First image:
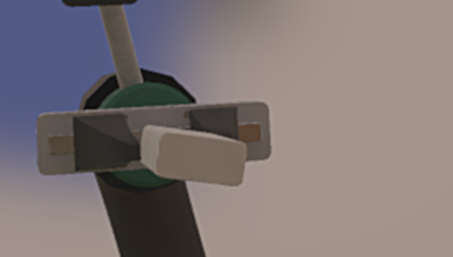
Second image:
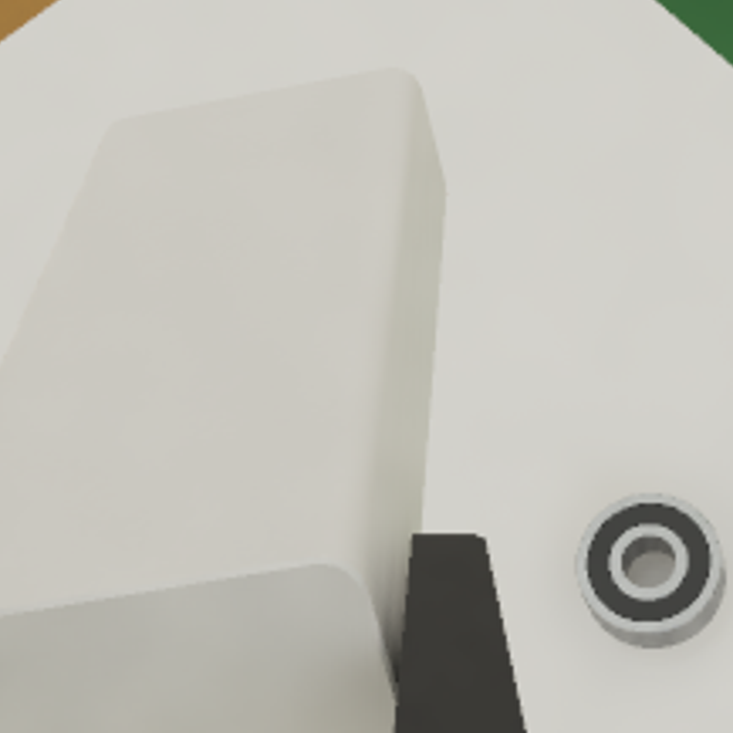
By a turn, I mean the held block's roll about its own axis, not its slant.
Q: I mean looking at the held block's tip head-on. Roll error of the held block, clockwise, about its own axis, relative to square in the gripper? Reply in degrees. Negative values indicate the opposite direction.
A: 11

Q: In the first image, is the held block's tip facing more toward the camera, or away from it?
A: Toward
